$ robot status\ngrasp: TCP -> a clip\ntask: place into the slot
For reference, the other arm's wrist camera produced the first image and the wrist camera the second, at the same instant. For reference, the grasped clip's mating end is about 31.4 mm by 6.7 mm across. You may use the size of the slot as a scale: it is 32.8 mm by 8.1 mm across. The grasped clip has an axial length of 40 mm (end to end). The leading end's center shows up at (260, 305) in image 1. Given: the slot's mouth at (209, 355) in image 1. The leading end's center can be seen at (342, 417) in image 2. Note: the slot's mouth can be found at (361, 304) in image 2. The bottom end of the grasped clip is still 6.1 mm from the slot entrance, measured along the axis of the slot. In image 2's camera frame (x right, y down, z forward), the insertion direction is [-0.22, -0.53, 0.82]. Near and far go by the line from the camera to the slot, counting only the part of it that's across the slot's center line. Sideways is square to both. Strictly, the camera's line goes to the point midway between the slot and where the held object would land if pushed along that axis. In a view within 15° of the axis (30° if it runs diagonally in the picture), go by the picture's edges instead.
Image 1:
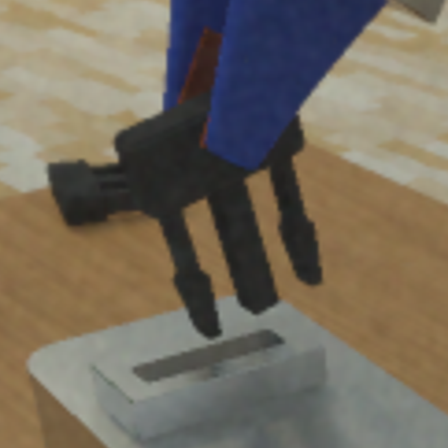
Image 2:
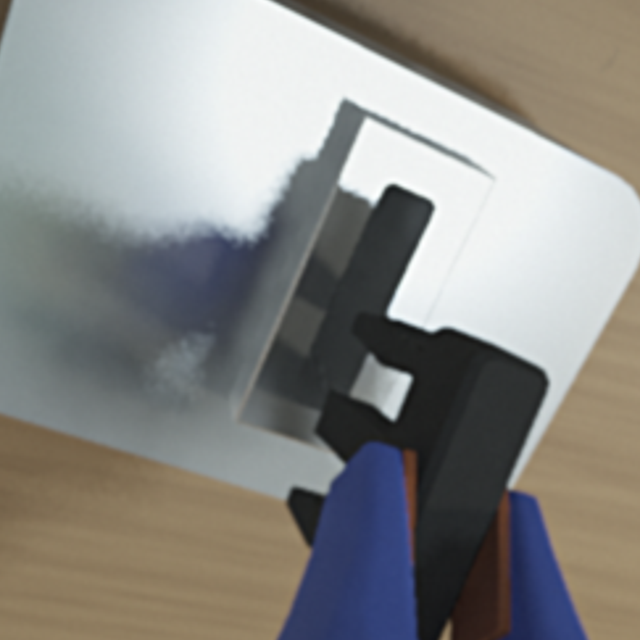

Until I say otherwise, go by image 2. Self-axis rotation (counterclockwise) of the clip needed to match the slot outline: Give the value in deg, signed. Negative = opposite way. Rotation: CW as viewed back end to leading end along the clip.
0

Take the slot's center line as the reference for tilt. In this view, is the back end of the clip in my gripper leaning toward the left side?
No

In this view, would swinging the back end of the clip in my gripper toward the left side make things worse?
No

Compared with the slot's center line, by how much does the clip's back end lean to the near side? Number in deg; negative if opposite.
6

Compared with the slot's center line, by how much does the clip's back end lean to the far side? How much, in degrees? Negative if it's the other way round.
-6

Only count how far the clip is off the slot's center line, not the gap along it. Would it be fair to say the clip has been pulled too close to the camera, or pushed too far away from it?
pushed

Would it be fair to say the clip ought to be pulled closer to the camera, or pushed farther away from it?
pulled

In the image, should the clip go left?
No

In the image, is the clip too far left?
Yes
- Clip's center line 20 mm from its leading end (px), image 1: (232, 211)
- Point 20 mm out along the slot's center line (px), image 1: (198, 257)
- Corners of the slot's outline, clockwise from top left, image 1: (127, 368), (268, 328), (288, 342), (146, 384)
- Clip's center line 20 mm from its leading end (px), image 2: (391, 461)
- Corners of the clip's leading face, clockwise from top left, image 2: (358, 310), (402, 327), (327, 517), (283, 505)
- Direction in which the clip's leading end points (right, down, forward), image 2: [-0.34, -0.37, 0.87]
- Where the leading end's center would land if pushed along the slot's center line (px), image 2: (334, 398)
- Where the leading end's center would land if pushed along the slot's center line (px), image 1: (262, 334)
